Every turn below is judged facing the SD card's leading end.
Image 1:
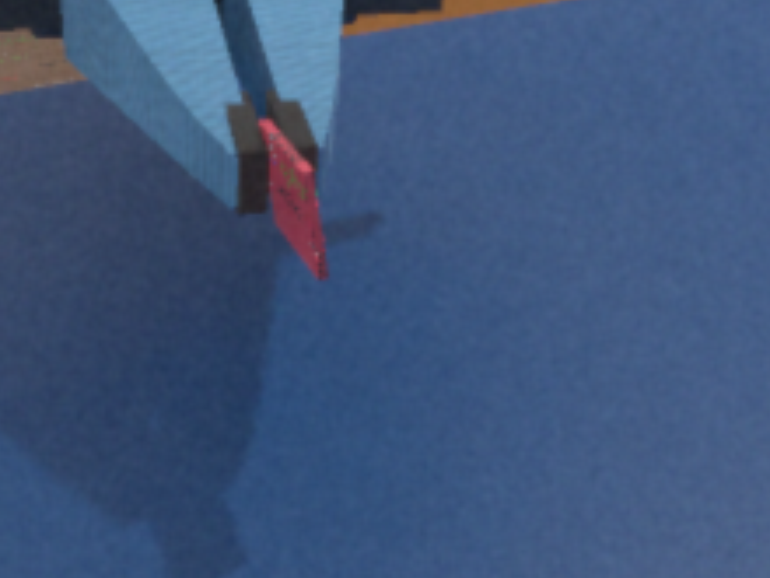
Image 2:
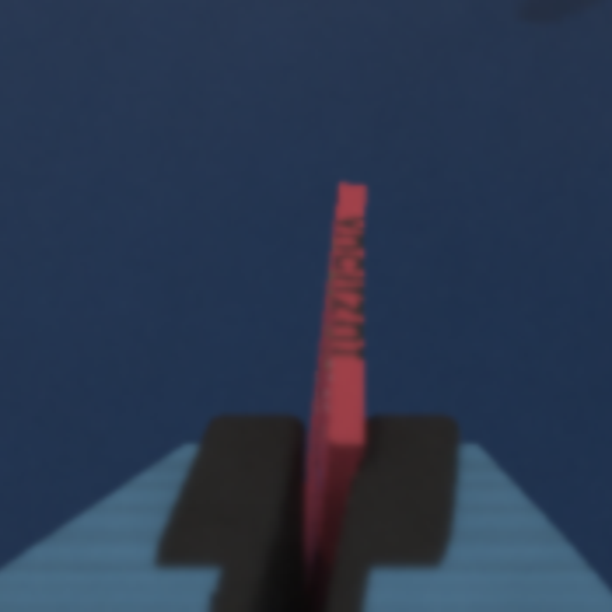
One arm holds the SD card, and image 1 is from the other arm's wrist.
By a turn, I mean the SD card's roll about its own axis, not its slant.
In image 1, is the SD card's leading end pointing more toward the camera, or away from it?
toward

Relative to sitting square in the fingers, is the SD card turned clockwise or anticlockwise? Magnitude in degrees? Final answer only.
anticlockwise, 7 degrees
